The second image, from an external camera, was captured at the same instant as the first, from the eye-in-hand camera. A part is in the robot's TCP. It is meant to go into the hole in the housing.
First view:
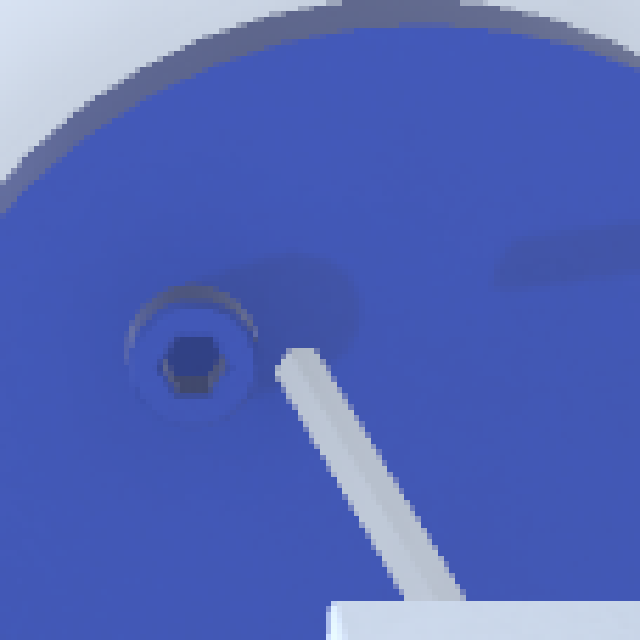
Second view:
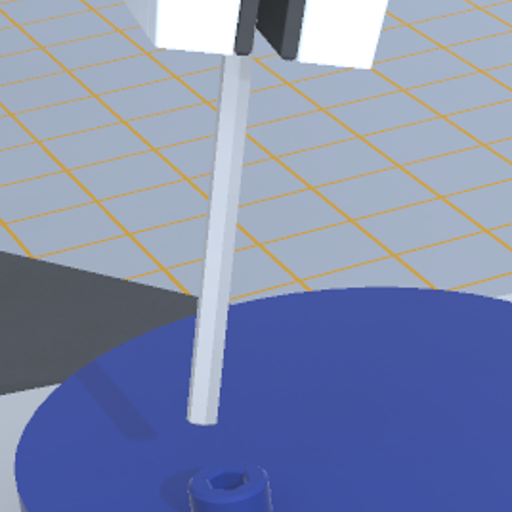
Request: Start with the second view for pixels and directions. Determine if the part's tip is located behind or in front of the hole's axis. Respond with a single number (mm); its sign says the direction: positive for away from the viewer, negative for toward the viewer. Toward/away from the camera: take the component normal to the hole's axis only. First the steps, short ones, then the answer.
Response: The second view: tip at (201, 422), hole at (227, 478)
The first view: tip at (298, 367), hole at (194, 366)
Let g be the gap along the axis, d the offset away from the second view's camera, and s the offset to the right in the second view
s ≈ -1.9 mm
In the second view it looks 5.9 mm out along the axis: 0.87 g + 0.49 d = 5.9
In the first view it looks 6.0 mm across the axis (right is positive): 0.95 d - 0.32 s = 6.0
Solving: g = 3.6 mm, d = 5.7 mm
Answer: 5.7
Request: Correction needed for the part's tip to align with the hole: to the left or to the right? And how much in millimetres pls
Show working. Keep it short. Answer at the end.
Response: Tip at (201, 422), hole at (227, 478)
Gap along the axis ≈ 3.6 mm
Pushed straight in, it lands at (205, 453)
Its miss has a component of 18.9 px to the left
Scale that way ≈ 10.08 px/mm
Offset = 18.9 / 10.08 = 1.9 mm
Answer: 1.9 mm right
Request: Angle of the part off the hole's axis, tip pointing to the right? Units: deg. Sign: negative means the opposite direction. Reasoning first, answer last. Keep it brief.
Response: Tip at (201, 422)
30 mm back along its center line: (230, 123)
If it were straight, that would be at (164, 143)
The difference has a component of 69.1 px to the right
At about 10.44 px/mm, that's 69.1 / 10.44 = 6.6 mm
Its rear end leans asin(6.6 / 30) = 13° that way, so its tip points to the left
Answer: -13
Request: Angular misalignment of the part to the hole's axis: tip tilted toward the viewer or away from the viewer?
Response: Toward
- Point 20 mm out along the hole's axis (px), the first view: (209, 466)
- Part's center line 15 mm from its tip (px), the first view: (380, 505)
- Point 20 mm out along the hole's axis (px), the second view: (204, 296)
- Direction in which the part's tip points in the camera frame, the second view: [-0.11, 0.98, 0.16]
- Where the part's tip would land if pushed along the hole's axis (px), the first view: (294, 351)
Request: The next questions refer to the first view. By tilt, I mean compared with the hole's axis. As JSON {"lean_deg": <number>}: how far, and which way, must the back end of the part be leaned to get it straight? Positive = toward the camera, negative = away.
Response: {"lean_deg": 18}
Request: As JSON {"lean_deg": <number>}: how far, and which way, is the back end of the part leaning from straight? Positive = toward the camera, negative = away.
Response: {"lean_deg": -18}
